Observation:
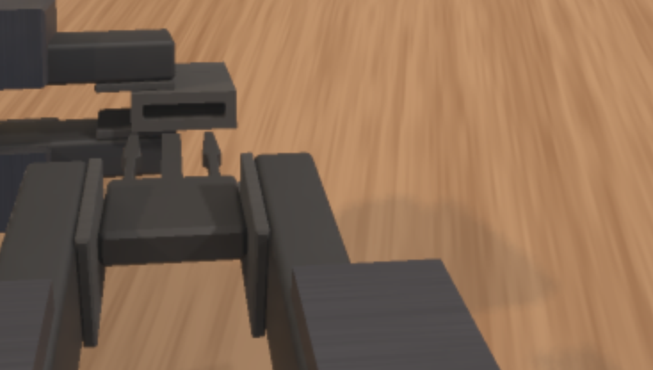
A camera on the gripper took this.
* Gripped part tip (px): [171, 140]
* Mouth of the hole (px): [184, 111]
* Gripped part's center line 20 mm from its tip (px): [172, 178]
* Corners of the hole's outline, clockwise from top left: [141, 104], [225, 102], [226, 118], [142, 121]
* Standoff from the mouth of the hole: 24.4 mm
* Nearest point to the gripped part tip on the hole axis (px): [186, 138]
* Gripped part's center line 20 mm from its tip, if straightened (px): [172, 169]
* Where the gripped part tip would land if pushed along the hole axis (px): [170, 113]

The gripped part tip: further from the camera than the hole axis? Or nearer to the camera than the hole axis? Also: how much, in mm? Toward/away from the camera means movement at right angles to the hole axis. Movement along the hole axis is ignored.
0.1 mm further

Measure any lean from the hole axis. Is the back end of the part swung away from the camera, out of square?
Yes

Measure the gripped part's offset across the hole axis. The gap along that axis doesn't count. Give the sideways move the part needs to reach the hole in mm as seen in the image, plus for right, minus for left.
+3.9 mm

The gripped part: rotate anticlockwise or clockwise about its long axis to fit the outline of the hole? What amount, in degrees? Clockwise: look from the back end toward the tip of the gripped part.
0.0°
